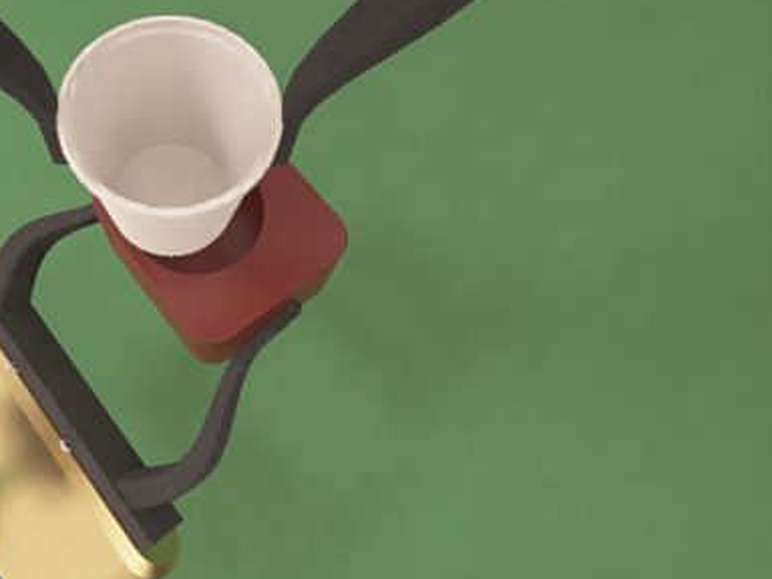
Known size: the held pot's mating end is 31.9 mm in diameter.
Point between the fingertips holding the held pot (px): [170, 155]
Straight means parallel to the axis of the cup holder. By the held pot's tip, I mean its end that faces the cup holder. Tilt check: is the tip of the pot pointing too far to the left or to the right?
left
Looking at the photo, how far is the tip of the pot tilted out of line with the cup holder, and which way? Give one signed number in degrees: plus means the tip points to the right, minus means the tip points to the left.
-3°
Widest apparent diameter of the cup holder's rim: 135 px
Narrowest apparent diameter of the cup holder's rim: 123 px
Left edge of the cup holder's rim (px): [129, 217]
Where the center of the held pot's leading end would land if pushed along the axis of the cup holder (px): [174, 215]
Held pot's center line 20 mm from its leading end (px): [170, 158]
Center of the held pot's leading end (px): [171, 198]
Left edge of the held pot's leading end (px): [110, 202]
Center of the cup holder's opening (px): [196, 210]
